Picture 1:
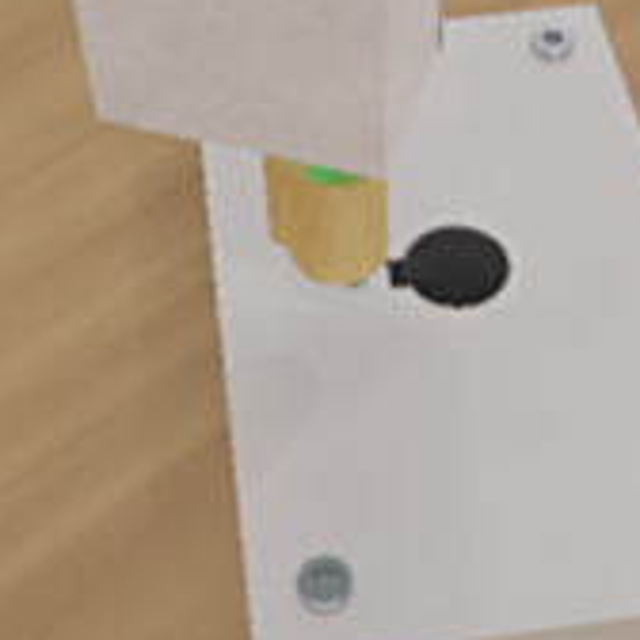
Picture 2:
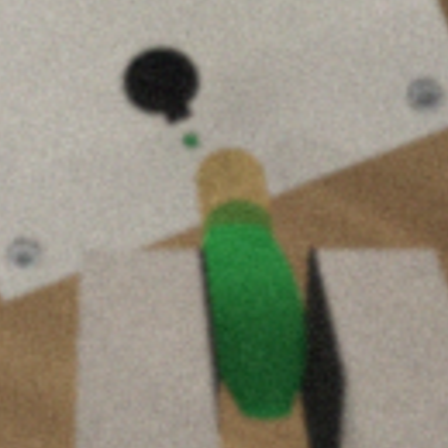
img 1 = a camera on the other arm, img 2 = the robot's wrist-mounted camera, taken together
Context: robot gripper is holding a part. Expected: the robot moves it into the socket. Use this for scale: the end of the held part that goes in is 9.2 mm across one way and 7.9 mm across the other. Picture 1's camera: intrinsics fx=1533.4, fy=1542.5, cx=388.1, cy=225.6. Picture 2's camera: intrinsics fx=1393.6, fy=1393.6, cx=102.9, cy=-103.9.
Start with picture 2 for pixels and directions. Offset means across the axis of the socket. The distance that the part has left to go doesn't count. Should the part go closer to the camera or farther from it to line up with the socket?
Closer
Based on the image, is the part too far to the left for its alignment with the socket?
No
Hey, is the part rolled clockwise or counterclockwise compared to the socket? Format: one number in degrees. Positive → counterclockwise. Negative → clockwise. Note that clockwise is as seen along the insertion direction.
-25
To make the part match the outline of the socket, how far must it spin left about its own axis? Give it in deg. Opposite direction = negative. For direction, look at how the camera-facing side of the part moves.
25
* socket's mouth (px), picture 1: [456, 266]
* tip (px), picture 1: [338, 248]
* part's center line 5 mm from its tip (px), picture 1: [336, 205]
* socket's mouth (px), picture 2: [161, 81]
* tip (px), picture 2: [229, 176]
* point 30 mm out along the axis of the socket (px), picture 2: [172, 225]
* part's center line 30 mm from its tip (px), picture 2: [256, 345]
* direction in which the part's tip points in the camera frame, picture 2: [0.00, -0.35, 0.94]
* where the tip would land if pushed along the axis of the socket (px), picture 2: [223, 139]
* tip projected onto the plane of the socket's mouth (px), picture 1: [341, 315]
